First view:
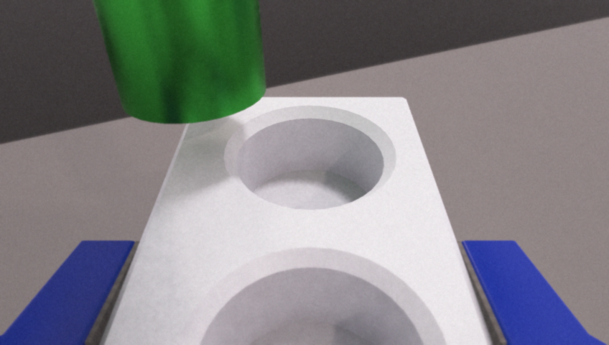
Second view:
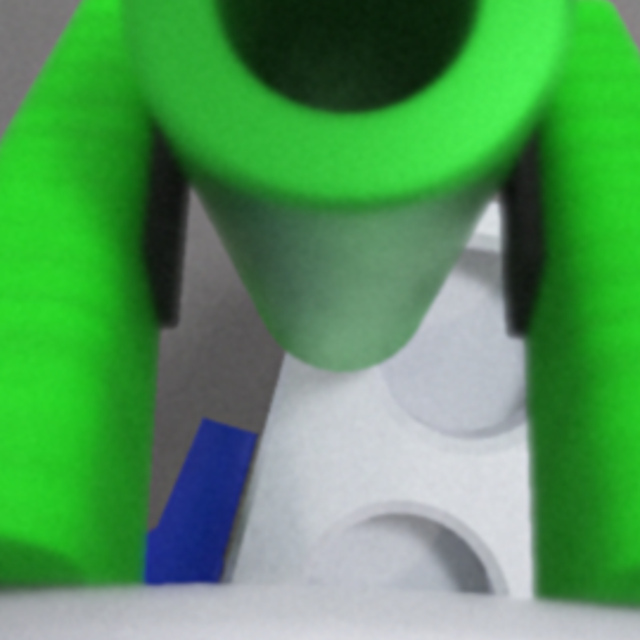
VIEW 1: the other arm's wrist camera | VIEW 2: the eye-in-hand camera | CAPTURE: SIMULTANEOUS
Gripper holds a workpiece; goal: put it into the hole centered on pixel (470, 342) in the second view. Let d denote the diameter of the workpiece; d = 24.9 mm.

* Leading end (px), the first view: [195, 92]
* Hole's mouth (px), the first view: [310, 149]
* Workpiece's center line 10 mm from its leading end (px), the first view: [185, 35]
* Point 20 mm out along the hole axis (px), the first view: [310, 47]
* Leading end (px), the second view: [342, 280]
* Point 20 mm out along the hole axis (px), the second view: [482, 348]
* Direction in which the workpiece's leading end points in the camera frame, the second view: [0.03, 0.31, 0.95]
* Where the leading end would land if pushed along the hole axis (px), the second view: [342, 280]
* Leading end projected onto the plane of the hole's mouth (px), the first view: [204, 139]
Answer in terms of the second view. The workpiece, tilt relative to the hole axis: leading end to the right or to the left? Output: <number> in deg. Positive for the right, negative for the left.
0
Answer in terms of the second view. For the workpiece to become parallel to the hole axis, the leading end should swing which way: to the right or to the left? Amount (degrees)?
0°
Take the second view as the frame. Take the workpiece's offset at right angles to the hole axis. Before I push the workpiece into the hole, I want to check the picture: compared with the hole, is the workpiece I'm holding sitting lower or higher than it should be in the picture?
higher
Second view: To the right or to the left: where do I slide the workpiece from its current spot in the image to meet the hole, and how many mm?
To the right, 18.6 mm
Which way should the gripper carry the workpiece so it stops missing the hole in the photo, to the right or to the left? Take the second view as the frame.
It should carry it to the right.
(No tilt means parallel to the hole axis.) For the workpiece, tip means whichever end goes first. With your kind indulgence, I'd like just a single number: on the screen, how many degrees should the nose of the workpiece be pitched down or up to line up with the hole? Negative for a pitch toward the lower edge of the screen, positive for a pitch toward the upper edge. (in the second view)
+7°
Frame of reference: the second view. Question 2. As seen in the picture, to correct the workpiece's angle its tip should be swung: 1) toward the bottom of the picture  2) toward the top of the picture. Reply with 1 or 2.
2
